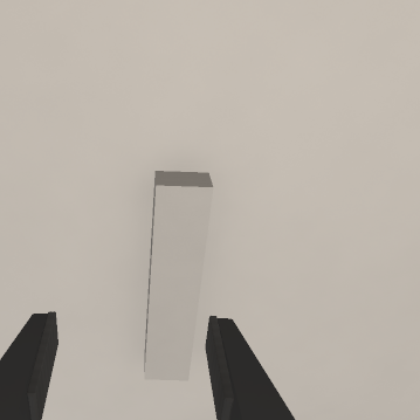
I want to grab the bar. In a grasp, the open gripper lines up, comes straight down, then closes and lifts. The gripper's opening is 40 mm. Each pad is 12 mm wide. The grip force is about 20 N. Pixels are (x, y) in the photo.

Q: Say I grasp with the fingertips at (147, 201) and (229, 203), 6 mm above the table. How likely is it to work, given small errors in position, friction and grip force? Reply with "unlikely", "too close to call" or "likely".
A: likely
